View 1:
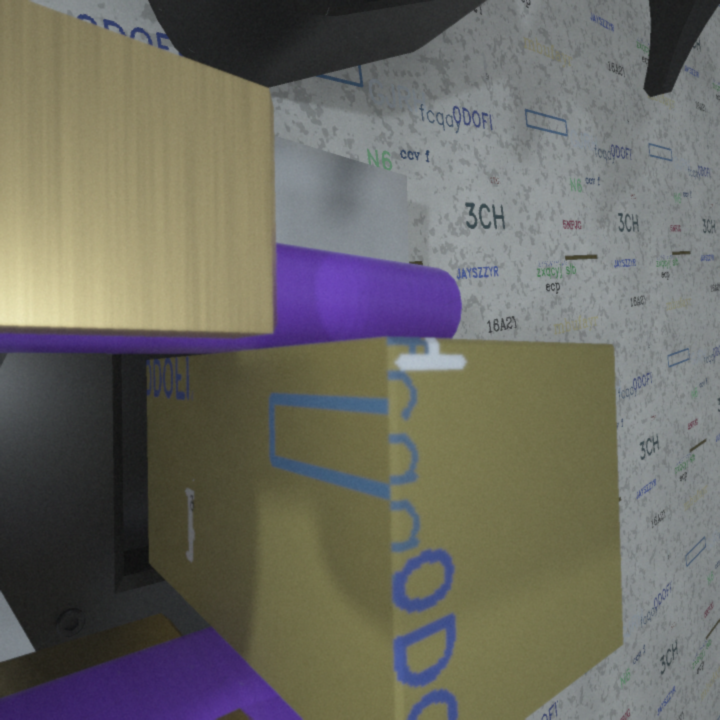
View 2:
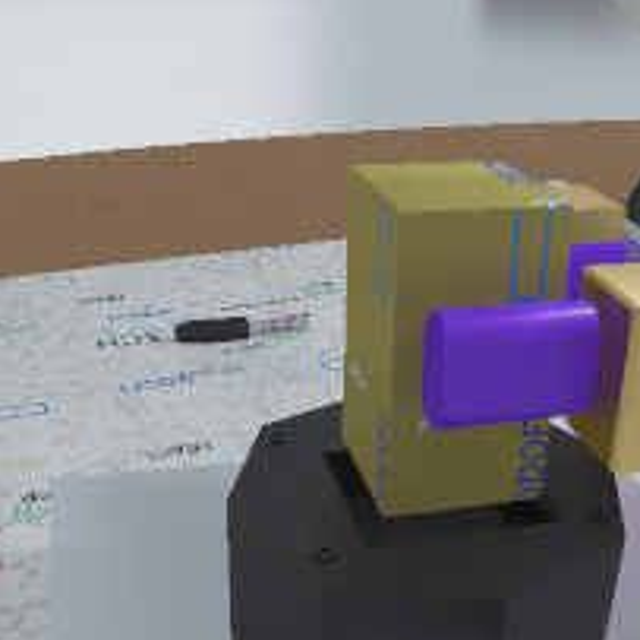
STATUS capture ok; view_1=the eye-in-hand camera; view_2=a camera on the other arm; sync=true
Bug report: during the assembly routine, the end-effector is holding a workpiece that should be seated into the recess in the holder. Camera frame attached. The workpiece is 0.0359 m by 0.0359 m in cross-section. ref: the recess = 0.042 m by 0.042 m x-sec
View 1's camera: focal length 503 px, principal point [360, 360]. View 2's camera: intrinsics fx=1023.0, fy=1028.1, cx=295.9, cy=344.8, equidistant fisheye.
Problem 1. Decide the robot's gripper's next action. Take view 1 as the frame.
It's lined up and straight, so push it straight in.
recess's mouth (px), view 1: [235, 448]
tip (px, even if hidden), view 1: [240, 449]
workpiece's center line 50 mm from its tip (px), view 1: [417, 495]
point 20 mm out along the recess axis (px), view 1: [283, 461]
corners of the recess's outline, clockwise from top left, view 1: [124, 345], [318, 347], [322, 529], [126, 579]
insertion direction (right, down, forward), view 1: [-0.62, 0.03, 0.79]
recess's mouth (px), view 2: [434, 479]
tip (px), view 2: [437, 467]
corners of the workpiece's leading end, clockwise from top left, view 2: [344, 439], [480, 425], [537, 498], [385, 517]
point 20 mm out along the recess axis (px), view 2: [441, 401]
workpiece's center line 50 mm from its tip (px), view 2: [452, 258]
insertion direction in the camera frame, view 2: [-0.01, 0.92, 0.40]
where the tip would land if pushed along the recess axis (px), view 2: [436, 479]
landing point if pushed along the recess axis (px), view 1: [234, 447]
